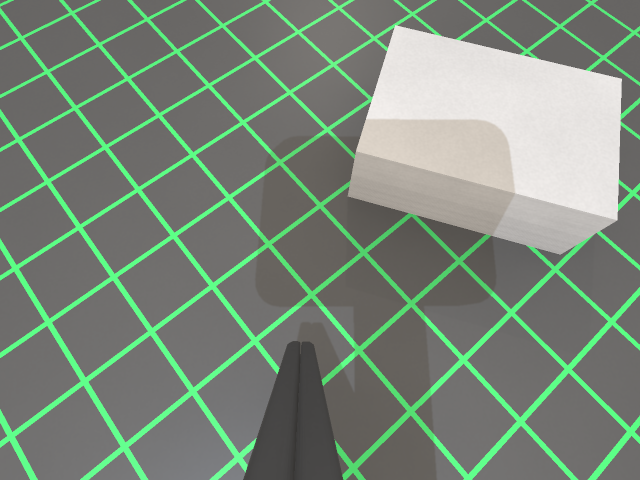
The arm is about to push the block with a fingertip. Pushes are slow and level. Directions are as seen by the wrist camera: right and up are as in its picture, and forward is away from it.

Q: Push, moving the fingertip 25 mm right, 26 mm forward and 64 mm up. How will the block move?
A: It slides, and turns clockwise by about 40° (seen from above).

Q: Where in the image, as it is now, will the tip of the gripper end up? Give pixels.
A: (397, 96)

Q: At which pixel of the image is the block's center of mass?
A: (478, 140)

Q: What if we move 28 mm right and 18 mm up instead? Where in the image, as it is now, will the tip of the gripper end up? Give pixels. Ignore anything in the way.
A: (437, 271)

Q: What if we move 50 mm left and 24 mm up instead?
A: (62, 242)

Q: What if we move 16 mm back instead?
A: (296, 387)

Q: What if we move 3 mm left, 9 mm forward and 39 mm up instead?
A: (289, 180)
